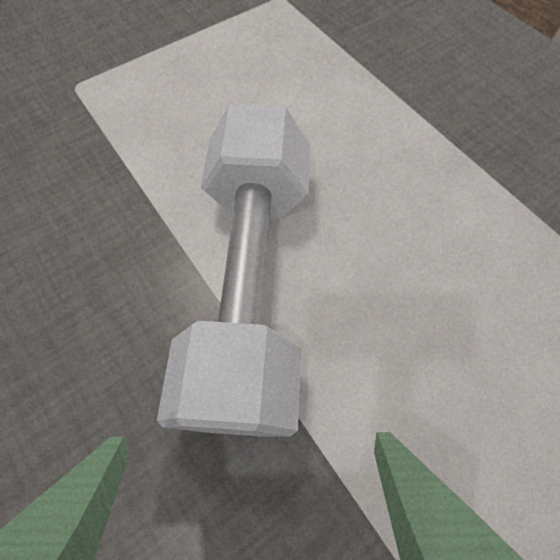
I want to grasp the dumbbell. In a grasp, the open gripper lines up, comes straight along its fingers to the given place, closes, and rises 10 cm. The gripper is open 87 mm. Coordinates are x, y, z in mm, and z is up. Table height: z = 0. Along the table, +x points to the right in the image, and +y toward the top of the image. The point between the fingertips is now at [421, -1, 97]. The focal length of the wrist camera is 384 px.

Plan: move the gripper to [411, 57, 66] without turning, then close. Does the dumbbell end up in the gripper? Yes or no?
No

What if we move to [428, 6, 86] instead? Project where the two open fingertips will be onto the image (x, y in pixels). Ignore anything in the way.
[158, 428] and [384, 424]

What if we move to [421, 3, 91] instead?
[135, 433] and [370, 429]

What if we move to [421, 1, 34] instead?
[173, 443] and [346, 440]
